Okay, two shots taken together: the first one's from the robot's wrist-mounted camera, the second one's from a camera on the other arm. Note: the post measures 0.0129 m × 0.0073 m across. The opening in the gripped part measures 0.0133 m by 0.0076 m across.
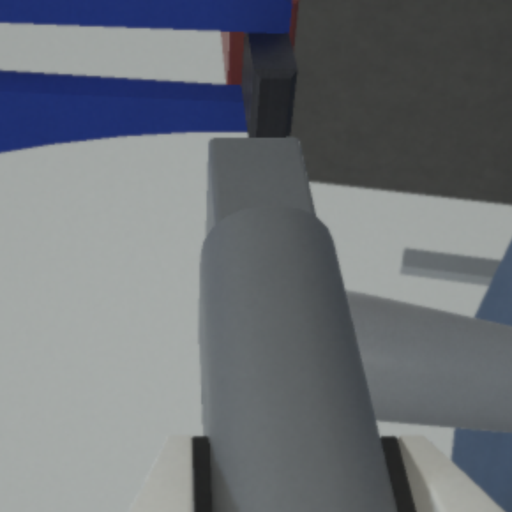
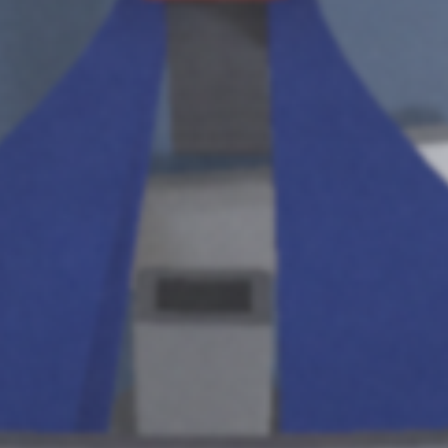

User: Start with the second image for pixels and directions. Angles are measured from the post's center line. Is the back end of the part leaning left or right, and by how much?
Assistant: Left, 2°
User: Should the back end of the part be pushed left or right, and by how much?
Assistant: Right, 2°
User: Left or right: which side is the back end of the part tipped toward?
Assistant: Left
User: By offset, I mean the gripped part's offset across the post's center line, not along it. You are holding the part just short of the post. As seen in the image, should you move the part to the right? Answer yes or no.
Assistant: Yes
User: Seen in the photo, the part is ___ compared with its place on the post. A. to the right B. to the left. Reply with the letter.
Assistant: B
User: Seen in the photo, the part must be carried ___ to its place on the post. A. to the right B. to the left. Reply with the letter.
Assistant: A
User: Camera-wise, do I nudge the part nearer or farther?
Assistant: farther
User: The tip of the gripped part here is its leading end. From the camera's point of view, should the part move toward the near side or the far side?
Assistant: Toward the far side.
